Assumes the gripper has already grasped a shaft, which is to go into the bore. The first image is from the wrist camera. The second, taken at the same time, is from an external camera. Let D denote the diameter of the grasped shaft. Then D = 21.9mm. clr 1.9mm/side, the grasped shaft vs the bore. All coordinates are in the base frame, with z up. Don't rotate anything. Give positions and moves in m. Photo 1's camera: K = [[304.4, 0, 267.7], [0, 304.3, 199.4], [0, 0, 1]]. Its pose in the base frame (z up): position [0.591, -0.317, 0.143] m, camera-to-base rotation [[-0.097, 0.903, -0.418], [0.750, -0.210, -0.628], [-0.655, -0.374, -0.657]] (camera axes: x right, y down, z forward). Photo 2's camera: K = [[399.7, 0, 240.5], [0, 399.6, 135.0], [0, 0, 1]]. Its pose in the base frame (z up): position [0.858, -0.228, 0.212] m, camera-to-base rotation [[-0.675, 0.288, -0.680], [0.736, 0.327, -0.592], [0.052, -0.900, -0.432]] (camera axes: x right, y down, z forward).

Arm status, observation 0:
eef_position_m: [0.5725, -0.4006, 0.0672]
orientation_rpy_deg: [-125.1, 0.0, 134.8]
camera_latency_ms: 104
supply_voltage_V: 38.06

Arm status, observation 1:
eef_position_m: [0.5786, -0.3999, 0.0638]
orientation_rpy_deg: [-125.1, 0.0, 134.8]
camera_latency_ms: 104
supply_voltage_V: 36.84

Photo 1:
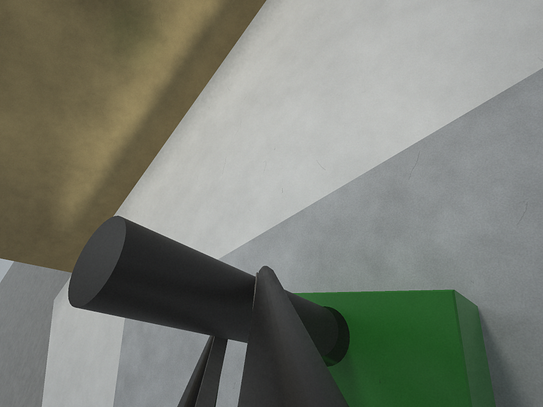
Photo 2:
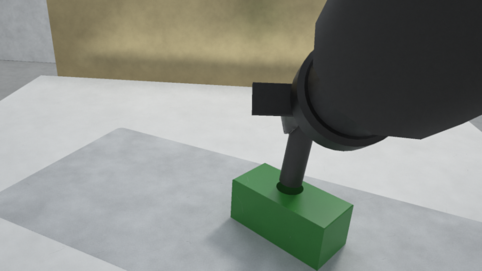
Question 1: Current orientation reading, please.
[-125.1, 0.0, 134.8]
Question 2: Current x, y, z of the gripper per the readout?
[0.5786, -0.3999, 0.0638]
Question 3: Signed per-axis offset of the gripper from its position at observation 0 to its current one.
[0.0061, 0.0007, -0.0034]
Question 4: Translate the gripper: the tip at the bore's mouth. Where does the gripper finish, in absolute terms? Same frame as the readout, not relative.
[0.5801, -0.3989, 0.0583]
